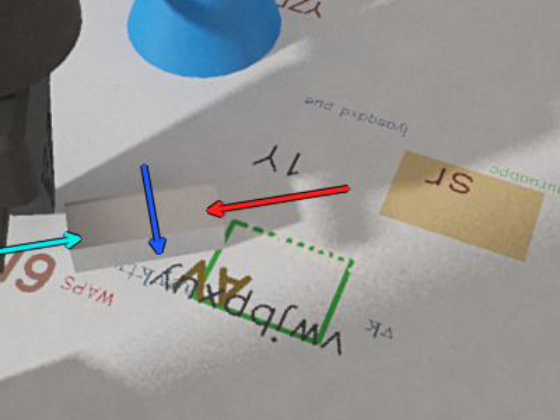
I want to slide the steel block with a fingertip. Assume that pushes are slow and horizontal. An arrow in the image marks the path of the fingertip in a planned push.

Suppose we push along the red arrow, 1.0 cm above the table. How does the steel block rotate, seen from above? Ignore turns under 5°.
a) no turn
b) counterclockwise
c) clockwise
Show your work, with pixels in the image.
The push goes from [346, 188] to [209, 210].
In the image, it goes mostly left.
The center of mass is at [145, 225]. Projected to the push's height, it's at [144, 221].
The push's line passes through the center of mass.
Pushing left, through the center of mass, slides it with almost no turn.
Answer: a
